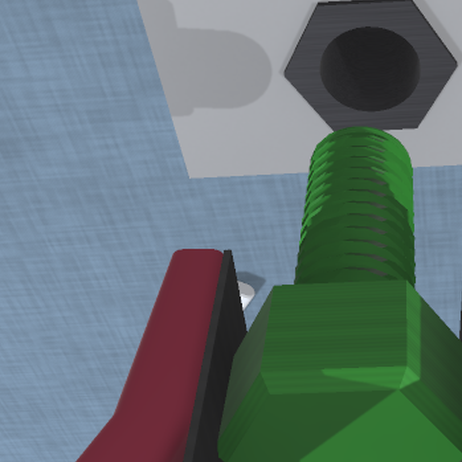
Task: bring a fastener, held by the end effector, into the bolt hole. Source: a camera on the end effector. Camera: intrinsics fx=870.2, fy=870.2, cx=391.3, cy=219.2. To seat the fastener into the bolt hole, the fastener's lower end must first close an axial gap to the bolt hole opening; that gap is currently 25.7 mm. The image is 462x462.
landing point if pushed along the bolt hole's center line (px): [364, 70]
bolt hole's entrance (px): [370, 70]

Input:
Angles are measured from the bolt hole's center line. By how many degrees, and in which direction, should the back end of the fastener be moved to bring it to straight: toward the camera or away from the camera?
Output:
5°, away from the camera
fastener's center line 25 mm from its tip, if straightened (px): [356, 290]
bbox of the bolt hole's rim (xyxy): [319, 26, 420, 111]
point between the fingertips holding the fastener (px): [352, 308]
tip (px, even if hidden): [361, 167]
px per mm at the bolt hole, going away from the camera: 4.9

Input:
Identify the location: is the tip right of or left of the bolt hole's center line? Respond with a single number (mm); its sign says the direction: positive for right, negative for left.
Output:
-1

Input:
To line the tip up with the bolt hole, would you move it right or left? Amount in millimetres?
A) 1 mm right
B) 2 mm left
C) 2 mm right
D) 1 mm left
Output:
A
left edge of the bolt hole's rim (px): [319, 68]

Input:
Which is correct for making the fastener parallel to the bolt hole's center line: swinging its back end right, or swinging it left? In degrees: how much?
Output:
right, 1 degree
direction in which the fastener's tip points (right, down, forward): [0.01, -0.63, 0.78]
